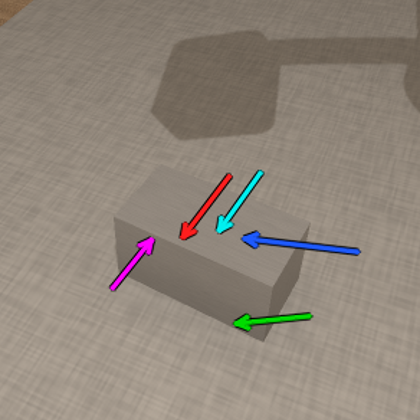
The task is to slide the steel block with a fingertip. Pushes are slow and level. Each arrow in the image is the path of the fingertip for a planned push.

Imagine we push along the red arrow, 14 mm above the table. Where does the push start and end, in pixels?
From (229, 176) to (183, 236)

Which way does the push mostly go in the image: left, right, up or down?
down

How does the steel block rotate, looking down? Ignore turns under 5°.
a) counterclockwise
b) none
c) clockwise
a
